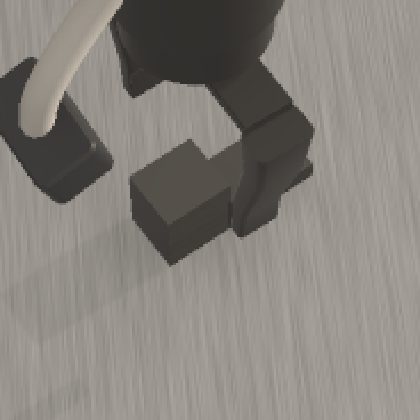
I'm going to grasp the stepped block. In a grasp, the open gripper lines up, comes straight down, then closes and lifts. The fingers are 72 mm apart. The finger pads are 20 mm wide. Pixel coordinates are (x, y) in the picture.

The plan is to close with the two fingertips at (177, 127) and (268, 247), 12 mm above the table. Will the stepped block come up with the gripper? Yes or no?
Yes
